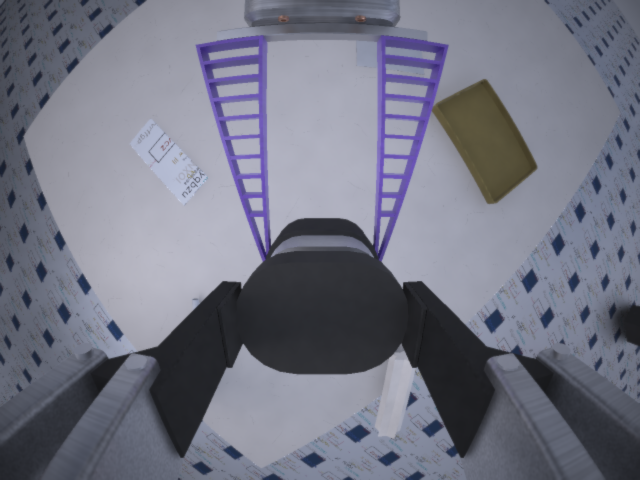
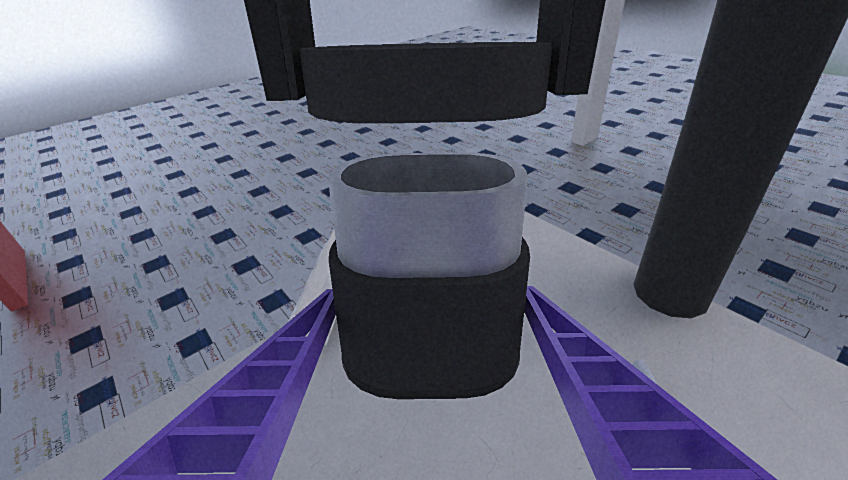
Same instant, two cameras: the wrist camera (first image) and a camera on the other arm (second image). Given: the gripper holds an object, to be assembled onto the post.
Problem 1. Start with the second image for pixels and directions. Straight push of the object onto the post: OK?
Yes. It's lined up and straight, so guide it straight on.
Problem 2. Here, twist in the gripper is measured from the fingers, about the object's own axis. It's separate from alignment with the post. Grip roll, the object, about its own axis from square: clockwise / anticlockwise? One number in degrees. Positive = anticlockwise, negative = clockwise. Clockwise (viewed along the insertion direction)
0.0
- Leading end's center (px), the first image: (322, 306)
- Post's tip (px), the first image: (322, 289)
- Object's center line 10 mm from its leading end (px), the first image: (322, 319)
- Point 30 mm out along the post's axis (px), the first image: (322, 326)
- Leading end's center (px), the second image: (426, 106)
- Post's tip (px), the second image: (427, 170)
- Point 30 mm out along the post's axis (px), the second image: (425, 40)
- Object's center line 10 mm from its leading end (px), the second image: (425, 61)
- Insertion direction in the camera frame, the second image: [0.02, 0.89, 0.45]
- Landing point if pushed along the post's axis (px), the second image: (427, 170)
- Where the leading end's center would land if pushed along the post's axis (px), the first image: (322, 289)
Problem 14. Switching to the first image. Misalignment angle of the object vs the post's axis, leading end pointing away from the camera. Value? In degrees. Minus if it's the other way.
0.0
